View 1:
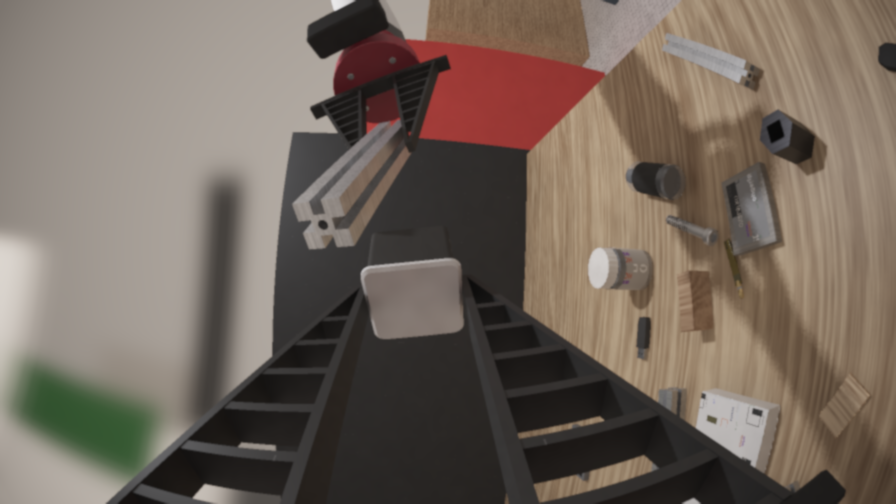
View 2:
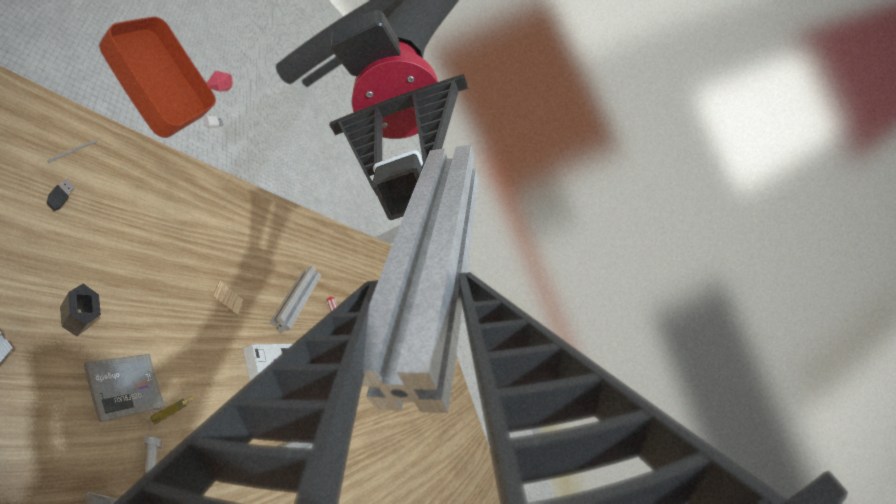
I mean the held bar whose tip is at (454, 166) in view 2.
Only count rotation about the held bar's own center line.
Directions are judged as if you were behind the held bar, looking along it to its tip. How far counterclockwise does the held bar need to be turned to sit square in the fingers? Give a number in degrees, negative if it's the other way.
-9.0
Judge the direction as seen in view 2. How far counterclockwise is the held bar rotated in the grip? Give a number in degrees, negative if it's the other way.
9.0
